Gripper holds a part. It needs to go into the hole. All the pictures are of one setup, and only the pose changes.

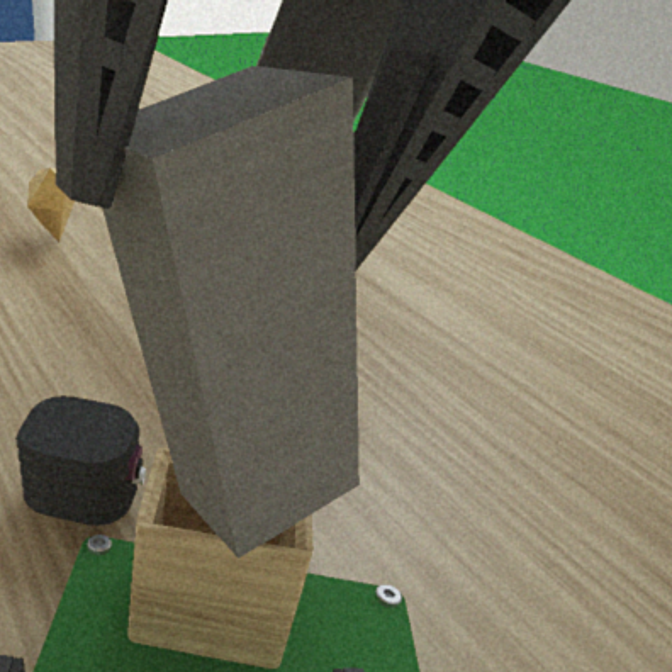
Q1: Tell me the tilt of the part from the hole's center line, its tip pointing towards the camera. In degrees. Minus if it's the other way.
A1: -10

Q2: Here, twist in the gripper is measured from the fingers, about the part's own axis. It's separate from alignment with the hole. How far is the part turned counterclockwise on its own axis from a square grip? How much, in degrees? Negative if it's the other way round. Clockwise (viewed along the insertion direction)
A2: 6

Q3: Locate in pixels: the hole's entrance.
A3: (228, 495)

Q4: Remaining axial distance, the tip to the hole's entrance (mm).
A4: 8.7 mm

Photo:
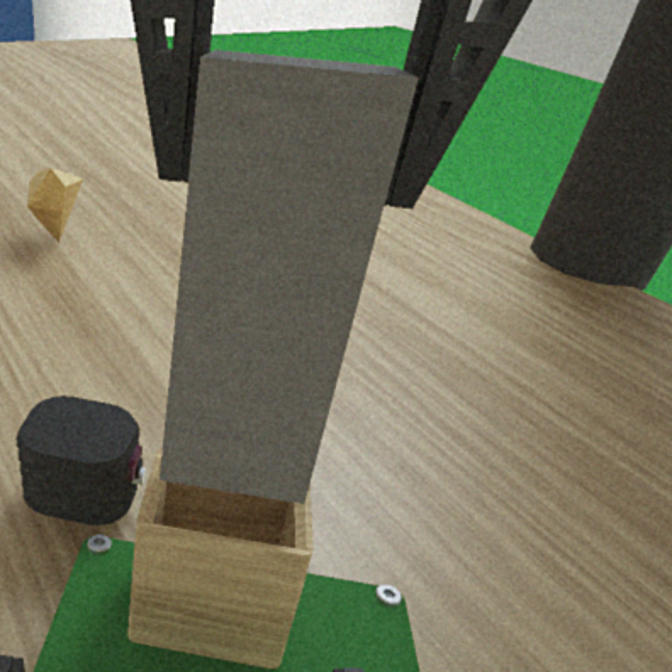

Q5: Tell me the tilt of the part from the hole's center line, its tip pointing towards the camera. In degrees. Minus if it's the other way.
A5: 0

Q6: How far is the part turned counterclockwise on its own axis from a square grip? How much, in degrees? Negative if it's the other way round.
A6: 0

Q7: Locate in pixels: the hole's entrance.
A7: (228, 495)

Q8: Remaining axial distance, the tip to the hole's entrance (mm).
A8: 10.3 mm

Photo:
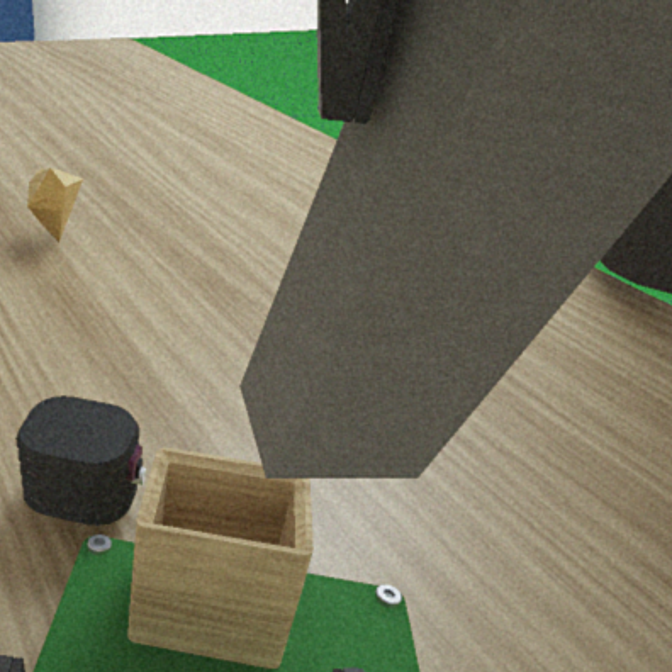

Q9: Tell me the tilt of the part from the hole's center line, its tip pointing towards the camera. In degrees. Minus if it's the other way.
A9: -13

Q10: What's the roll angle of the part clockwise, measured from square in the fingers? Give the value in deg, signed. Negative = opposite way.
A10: -18

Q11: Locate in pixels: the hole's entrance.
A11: (228, 495)

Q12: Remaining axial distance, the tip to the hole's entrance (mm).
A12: 27.4 mm

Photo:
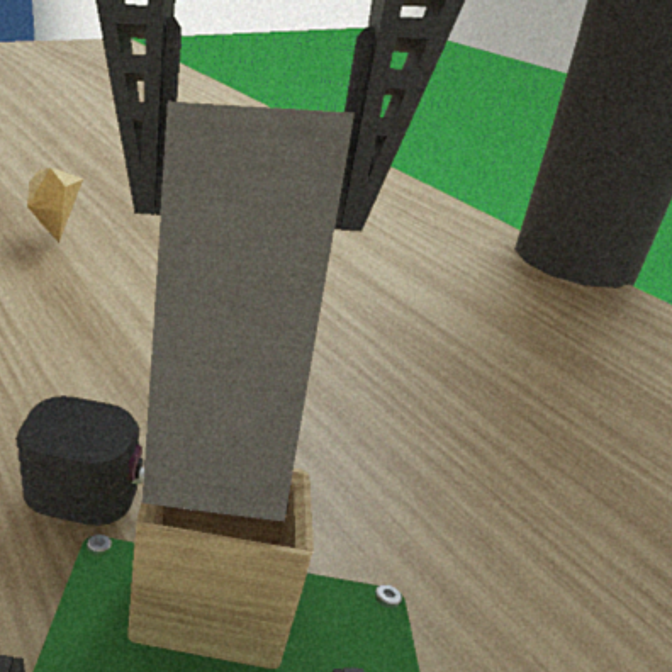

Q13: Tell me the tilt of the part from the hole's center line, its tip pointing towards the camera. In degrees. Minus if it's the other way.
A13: 10

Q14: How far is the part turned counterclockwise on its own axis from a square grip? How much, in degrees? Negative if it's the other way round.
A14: 0

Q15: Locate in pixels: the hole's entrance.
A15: (228, 495)

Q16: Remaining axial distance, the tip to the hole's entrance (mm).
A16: 2.6 mm

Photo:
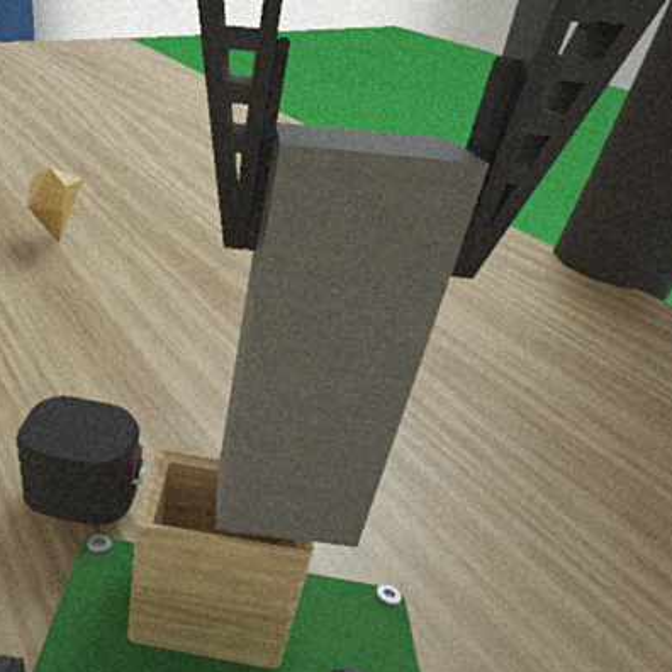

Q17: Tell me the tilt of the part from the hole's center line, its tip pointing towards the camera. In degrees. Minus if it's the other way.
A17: 0

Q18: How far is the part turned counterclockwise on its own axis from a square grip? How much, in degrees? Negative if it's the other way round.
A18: 3

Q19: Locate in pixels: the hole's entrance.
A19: (228, 495)

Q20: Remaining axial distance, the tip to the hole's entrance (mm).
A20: 0.1 mm

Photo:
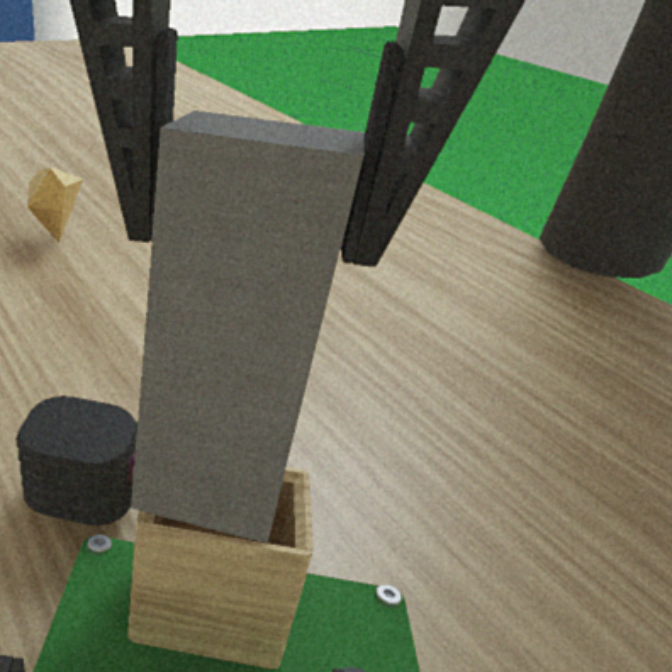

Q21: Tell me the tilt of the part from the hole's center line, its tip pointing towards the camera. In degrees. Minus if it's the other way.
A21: 0

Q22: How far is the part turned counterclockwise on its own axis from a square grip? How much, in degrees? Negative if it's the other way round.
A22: -5

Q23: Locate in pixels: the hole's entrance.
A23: (228, 495)

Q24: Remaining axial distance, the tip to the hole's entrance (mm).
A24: 0.4 mm

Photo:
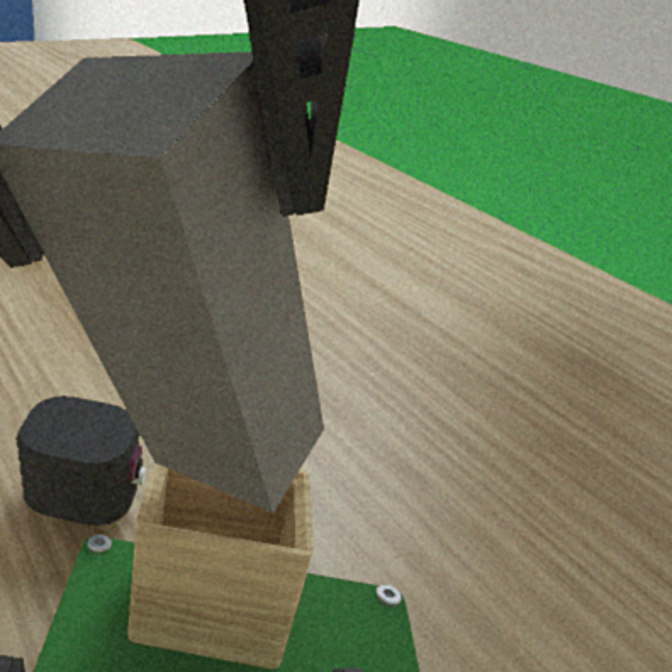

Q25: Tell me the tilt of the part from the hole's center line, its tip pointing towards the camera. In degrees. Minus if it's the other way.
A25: -22

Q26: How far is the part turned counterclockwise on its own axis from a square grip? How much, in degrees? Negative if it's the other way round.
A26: -28

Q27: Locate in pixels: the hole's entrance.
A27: (228, 495)

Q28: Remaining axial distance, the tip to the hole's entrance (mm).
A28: 14.2 mm

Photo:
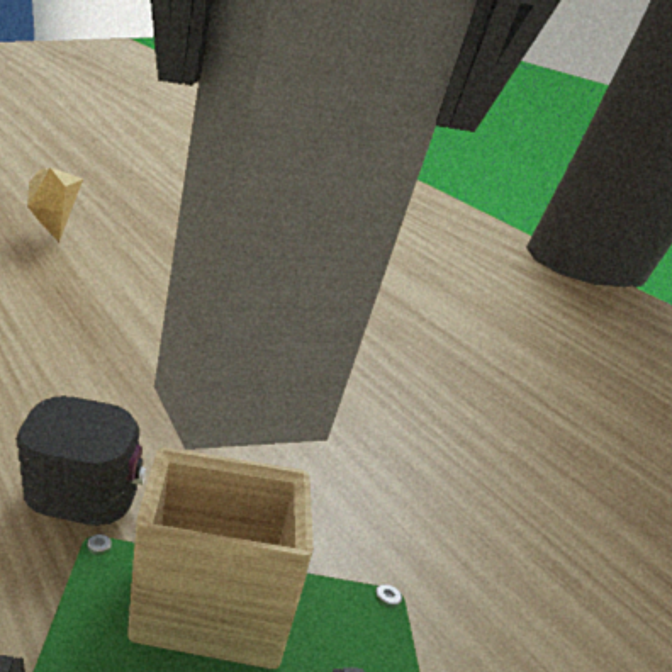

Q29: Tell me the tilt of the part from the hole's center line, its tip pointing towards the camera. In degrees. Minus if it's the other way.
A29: 0

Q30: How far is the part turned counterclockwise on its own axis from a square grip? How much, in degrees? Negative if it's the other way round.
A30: 25

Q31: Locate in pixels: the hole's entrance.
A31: (228, 495)

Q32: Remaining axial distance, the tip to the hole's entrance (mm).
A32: 24.1 mm
